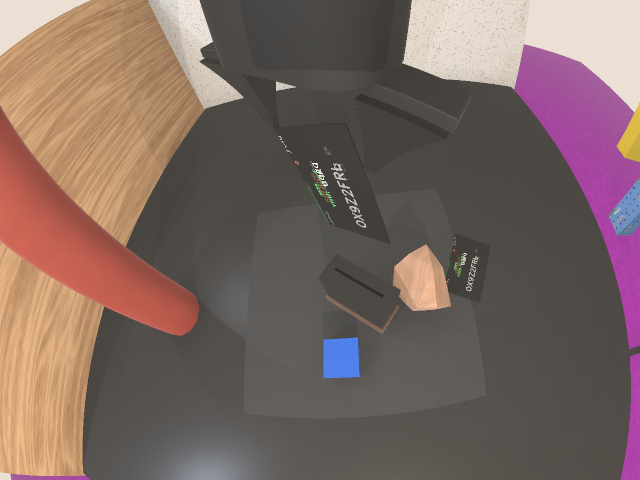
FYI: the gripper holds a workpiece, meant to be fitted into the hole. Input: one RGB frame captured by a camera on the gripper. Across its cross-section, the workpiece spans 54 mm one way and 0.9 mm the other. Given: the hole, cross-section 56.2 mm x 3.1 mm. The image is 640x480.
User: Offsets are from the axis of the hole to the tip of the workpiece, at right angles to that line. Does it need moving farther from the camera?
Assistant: No.
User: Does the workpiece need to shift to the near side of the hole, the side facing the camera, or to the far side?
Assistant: near
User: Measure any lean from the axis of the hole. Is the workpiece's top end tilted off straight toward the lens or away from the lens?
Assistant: Away from the lens, 11.9 degrees.
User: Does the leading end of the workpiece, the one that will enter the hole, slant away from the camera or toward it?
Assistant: toward
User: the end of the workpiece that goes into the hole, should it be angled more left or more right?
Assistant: left
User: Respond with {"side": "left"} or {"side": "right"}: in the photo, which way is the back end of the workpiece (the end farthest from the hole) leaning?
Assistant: {"side": "left"}
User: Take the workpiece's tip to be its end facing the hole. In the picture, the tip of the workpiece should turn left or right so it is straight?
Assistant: left
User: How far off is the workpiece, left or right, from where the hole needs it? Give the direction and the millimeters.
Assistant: 6 mm right
